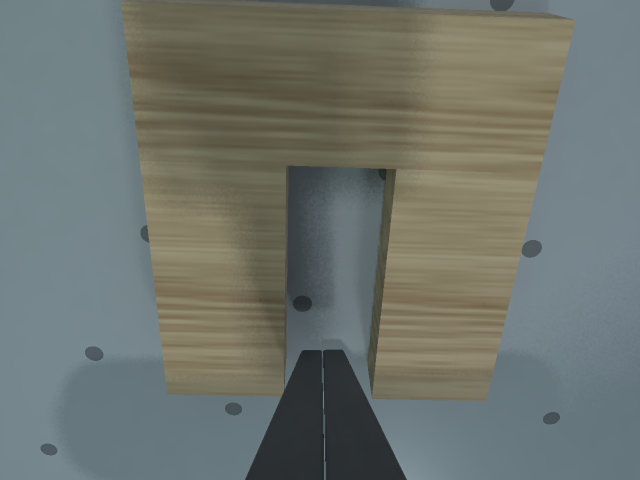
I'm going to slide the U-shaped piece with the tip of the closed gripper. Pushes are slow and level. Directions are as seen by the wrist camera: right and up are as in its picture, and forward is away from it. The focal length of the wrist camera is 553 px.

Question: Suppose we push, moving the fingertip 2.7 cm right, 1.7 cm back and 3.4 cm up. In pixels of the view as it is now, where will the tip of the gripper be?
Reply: (445, 223)

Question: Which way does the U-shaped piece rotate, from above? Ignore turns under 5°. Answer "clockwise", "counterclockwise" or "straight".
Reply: counterclockwise

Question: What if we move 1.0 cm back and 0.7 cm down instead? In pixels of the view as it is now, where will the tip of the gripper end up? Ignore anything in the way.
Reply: (322, 397)
